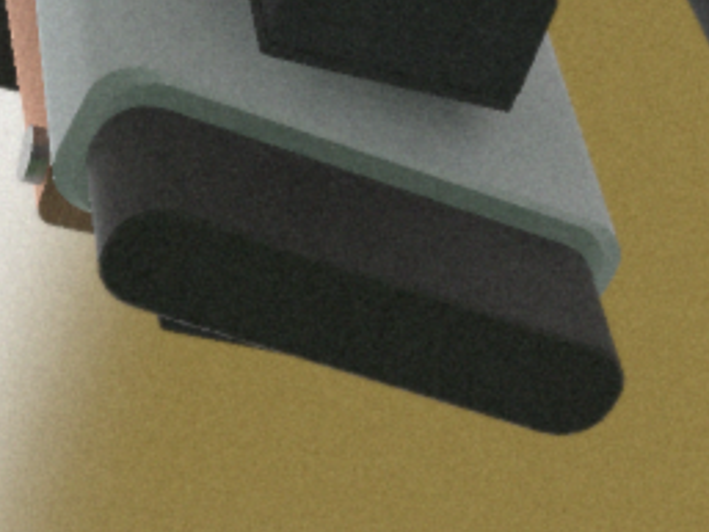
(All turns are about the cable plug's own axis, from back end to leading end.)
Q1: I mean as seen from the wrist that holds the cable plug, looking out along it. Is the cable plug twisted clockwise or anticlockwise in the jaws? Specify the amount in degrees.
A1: 7 degrees anticlockwise
